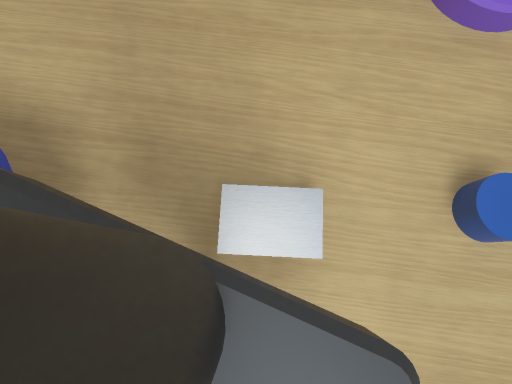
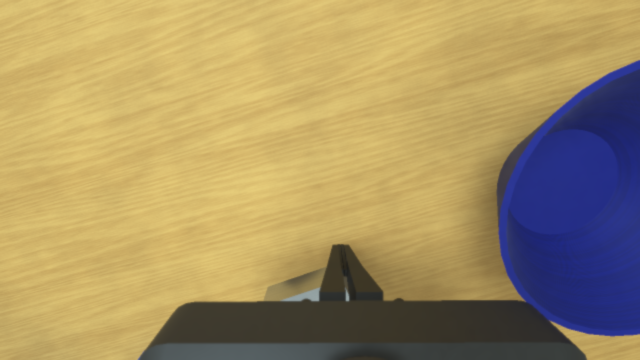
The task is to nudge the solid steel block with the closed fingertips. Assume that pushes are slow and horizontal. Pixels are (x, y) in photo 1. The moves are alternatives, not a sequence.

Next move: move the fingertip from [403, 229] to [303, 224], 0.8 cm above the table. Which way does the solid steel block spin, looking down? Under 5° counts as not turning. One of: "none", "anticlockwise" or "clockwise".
none

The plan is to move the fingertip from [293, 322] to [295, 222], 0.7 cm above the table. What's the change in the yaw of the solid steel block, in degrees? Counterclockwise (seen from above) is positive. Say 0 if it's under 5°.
34

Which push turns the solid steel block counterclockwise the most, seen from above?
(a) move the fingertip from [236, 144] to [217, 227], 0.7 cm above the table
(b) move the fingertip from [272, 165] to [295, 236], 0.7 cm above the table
(a)

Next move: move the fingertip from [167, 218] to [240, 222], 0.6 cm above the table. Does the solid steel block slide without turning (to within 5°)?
Yes.

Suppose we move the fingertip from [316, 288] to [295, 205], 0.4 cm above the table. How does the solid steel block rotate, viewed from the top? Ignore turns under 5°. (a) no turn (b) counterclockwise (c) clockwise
b

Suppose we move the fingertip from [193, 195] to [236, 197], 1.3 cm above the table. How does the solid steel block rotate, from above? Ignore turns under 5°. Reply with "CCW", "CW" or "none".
CW
